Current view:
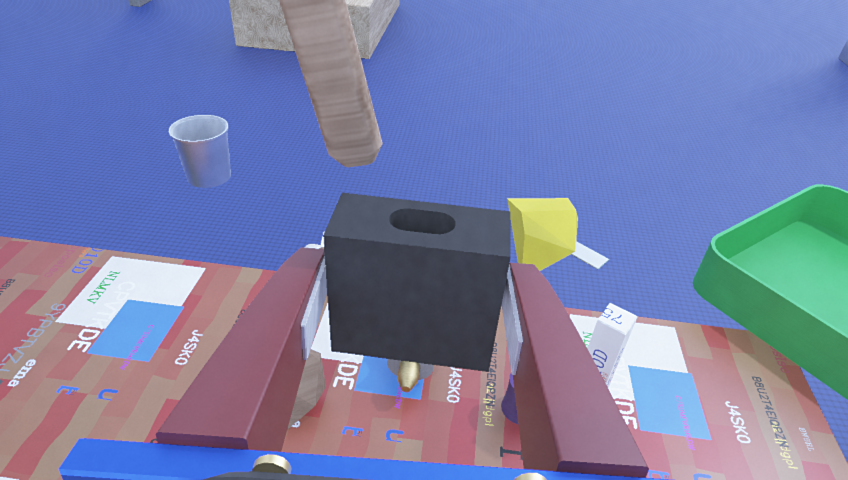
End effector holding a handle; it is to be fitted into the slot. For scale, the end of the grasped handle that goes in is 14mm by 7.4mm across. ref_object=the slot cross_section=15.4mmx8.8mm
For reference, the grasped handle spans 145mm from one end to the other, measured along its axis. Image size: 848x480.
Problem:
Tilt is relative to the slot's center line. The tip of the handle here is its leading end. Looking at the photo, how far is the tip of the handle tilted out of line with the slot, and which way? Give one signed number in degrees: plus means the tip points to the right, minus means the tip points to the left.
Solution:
14°

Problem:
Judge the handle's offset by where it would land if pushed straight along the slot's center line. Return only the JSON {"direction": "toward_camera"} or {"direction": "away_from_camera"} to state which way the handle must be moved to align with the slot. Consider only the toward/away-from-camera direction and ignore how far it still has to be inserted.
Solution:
{"direction": "toward_camera"}

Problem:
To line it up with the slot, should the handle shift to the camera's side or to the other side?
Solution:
the camera's side

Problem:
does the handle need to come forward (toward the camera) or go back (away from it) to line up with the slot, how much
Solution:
forward, 20.7 mm

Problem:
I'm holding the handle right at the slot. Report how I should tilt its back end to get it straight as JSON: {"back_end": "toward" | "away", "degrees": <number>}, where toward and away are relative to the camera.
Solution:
{"back_end": "toward", "degrees": 2}

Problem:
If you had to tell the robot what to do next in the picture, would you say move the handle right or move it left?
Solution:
I'd say move it right.
